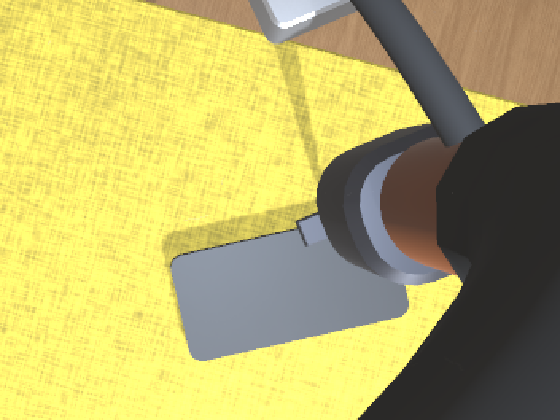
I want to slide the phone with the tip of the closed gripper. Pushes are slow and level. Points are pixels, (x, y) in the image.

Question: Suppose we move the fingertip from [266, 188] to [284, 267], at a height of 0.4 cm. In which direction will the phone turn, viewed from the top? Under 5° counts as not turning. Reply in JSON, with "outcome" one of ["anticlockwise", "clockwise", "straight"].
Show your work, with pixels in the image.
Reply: In the image, it goes mostly down.
The center of mass is at [288, 285].
The push's line passes through the center of mass.
Pushing down, through the center of mass, slides it with almost no turn.
Answer: {"outcome": "straight"}
